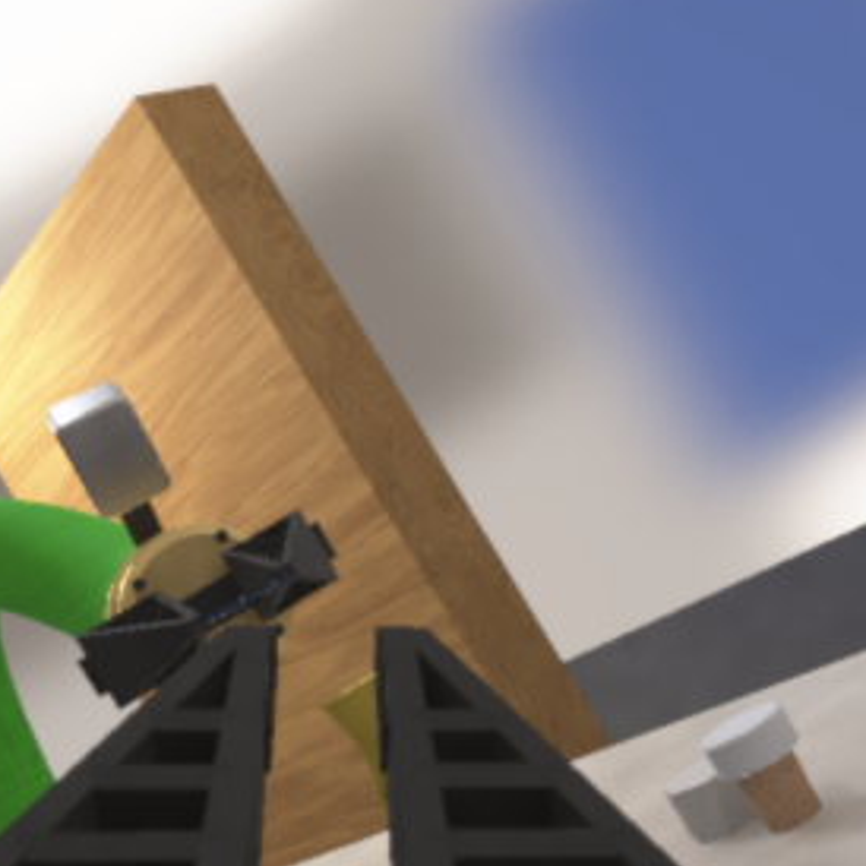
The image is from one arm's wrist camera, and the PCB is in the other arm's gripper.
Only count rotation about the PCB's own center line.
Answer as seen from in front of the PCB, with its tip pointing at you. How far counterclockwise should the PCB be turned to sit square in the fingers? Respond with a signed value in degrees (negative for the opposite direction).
3
